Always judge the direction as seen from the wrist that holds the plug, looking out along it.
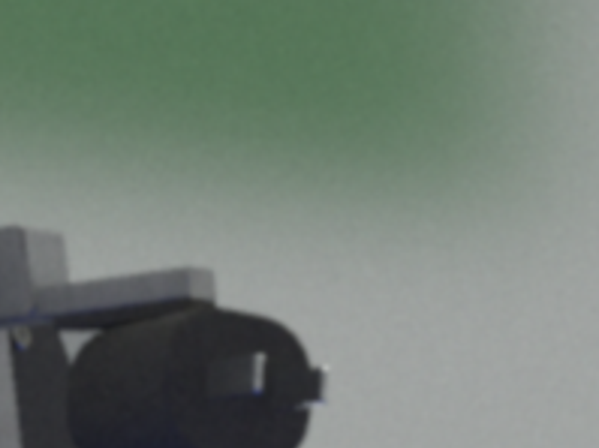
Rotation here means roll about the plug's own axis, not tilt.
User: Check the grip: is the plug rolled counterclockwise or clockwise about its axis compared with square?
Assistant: counterclockwise
